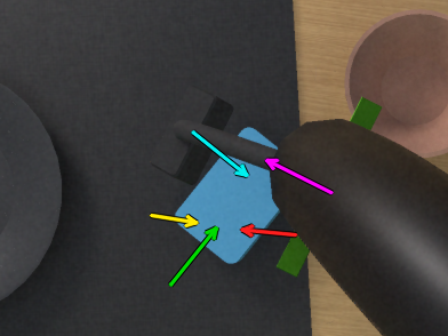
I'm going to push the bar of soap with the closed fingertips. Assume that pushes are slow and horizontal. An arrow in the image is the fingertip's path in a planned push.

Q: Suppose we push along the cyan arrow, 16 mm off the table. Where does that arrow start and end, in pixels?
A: From (193, 132) to (246, 175)

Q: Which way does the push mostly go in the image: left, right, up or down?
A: right

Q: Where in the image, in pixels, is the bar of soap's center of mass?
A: (241, 196)

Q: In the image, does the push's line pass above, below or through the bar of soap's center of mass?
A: Above it

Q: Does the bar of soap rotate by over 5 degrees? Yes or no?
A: Yes
